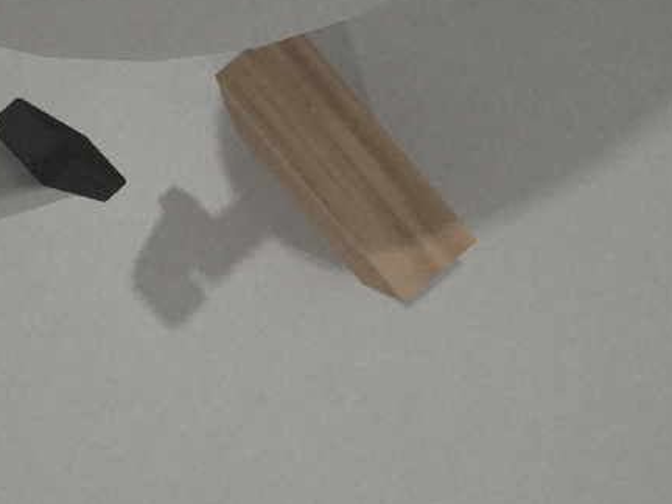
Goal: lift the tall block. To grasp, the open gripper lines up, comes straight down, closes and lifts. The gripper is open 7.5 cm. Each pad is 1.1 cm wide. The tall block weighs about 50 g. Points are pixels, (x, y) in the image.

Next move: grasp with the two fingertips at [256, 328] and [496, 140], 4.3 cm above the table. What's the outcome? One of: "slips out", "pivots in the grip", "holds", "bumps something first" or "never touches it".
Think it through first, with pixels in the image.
Way in: clear.
The fingers overlap it by 2.7 cm from their tips.
Width at the pads: 1.9 cm
Once gripped, the pads press on it head-on.
Weight: about 50 g
Center of mass: [332, 176], 1.8 cm horizontally from the middle of where it's gripped
The pads can hold that.
Answer: holds
